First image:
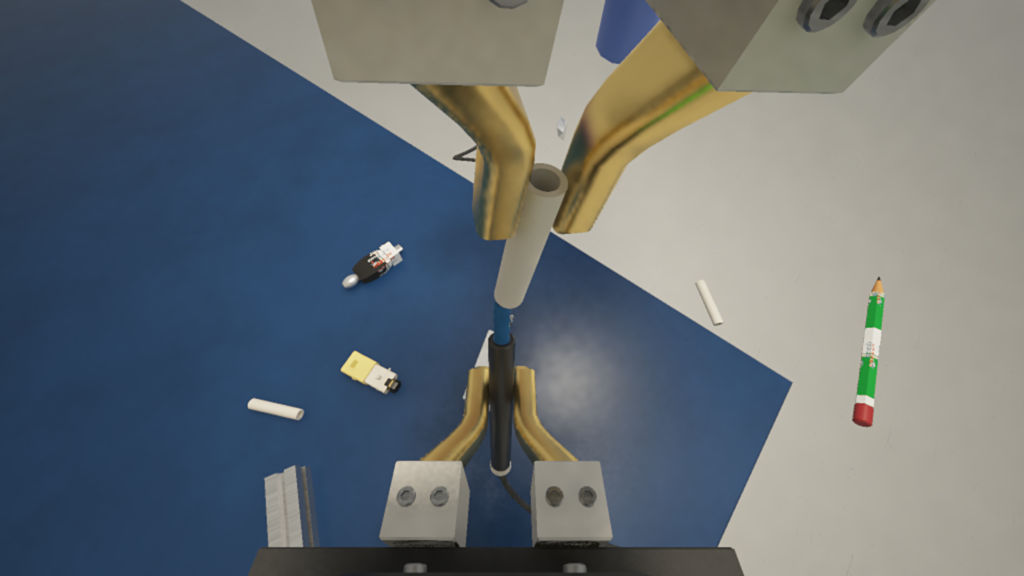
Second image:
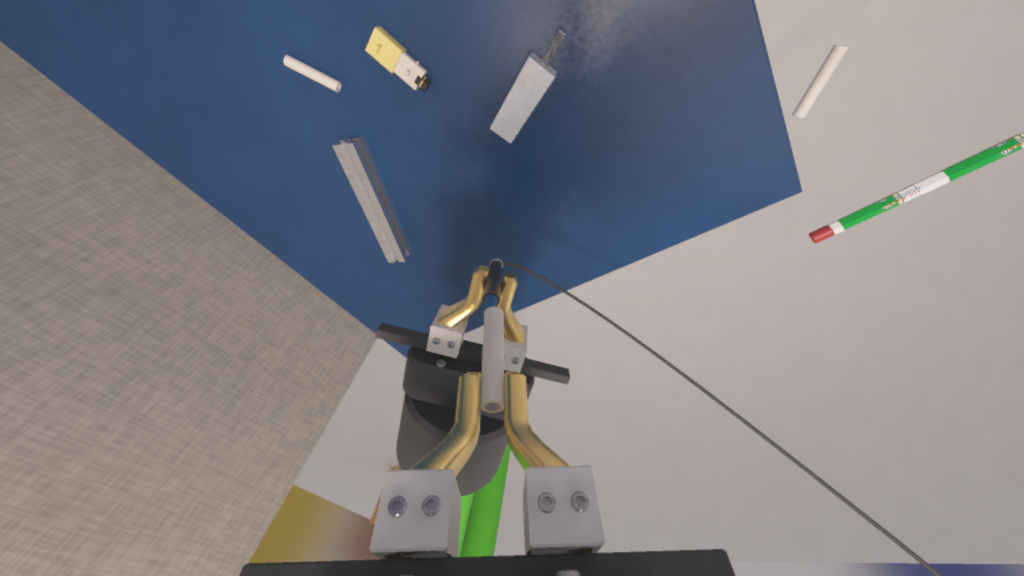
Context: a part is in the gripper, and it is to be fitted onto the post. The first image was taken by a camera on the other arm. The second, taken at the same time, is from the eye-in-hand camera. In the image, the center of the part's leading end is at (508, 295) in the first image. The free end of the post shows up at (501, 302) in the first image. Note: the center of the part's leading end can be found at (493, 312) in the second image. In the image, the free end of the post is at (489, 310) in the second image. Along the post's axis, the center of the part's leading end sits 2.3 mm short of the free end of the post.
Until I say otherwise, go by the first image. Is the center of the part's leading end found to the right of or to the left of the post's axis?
Right
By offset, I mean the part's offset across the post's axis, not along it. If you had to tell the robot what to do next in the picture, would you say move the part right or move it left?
I'd say move it left.
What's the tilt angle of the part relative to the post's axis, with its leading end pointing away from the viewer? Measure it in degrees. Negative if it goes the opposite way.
26
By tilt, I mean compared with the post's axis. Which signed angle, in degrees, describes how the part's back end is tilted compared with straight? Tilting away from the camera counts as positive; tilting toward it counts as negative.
-26°
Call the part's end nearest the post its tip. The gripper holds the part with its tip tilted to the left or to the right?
The tip is tilted to the left.
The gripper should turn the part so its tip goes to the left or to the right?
So the tip goes to the right.
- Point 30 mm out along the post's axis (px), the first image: (502, 197)
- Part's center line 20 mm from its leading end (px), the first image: (521, 254)
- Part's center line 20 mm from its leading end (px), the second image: (493, 352)
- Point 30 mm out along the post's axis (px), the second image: (485, 341)
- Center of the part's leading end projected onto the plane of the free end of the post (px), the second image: (494, 310)
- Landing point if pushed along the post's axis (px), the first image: (508, 302)
